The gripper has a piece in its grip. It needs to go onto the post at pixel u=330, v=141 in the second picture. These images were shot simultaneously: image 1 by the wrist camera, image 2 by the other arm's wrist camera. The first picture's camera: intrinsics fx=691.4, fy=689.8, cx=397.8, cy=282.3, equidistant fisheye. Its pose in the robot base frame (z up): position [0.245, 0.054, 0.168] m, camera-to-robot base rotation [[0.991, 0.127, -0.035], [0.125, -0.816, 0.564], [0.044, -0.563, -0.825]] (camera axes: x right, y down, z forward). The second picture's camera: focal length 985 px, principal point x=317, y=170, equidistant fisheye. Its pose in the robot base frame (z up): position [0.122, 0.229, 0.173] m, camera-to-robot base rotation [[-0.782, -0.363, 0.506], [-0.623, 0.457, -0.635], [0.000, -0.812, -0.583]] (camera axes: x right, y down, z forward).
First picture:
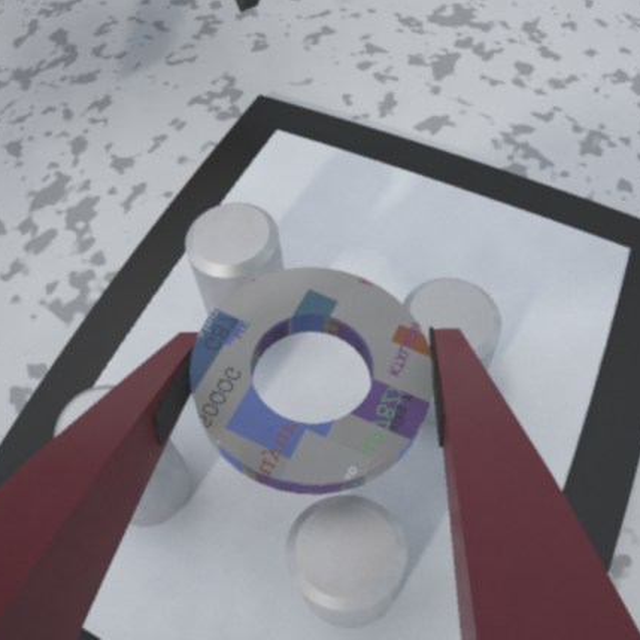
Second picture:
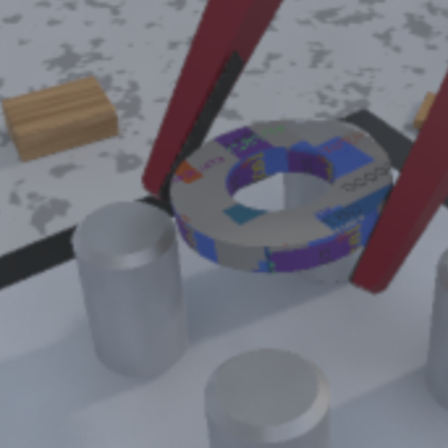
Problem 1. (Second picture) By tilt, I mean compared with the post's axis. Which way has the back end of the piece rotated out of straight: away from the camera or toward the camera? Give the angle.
Away from the camera, 2°
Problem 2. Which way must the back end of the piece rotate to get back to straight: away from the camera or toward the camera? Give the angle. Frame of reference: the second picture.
Toward the camera, 2°
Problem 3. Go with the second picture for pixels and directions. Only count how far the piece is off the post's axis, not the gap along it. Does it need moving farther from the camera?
Yes.
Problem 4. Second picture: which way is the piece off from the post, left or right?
left
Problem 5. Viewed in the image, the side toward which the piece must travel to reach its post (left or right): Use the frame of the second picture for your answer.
Right
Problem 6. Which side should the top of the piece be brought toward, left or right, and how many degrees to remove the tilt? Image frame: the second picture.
Right, 4°
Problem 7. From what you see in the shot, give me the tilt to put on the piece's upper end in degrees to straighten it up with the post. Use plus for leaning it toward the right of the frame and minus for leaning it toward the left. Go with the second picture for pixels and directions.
4°
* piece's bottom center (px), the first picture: x=311, y=382
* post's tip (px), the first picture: x=345, y=549
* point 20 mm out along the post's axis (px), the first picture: x=342, y=522
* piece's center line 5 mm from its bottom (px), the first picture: x=312, y=370
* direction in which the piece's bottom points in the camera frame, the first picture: [-0.13, 0.57, 0.81]
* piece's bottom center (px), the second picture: x=283, y=203
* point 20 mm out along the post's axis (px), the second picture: x=330, y=66
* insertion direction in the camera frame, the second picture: [0.00, 0.81, 0.58]
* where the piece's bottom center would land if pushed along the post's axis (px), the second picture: x=284, y=223
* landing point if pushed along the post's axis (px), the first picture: x=313, y=394
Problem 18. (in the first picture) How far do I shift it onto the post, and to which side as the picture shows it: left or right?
1.6 mm to the right
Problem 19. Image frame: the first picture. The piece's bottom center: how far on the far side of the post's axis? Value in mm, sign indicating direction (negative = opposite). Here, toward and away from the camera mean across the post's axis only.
31.6
